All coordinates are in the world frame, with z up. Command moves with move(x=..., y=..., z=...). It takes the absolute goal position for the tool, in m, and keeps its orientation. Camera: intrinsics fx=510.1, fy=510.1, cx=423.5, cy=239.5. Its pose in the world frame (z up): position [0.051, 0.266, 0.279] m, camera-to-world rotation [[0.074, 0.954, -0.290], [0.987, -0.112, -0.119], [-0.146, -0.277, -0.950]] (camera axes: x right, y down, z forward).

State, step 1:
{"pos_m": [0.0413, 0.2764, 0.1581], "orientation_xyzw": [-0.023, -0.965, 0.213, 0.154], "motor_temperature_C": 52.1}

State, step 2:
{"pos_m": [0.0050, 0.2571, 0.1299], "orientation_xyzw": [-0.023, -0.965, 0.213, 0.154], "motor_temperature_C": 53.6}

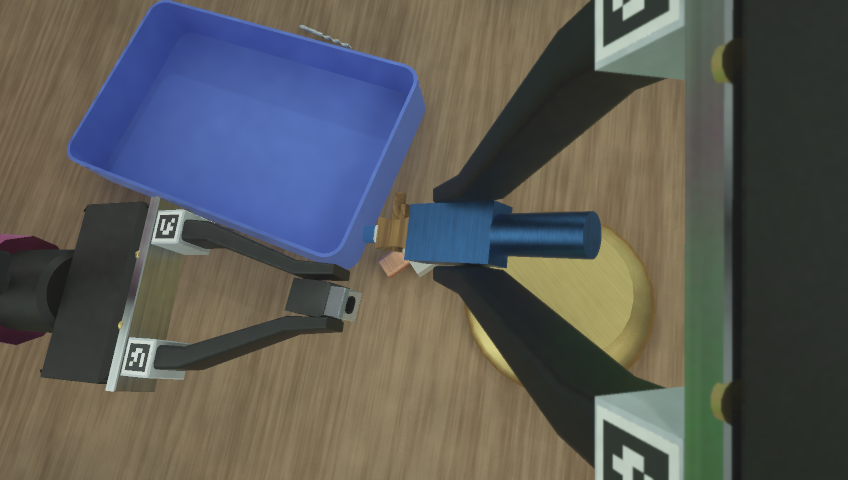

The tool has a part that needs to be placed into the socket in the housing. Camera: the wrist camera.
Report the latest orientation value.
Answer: [-0.023, -0.965, 0.213, 0.154]
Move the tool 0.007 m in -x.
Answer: move(x=-0.0020, y=0.2571, z=0.1299)
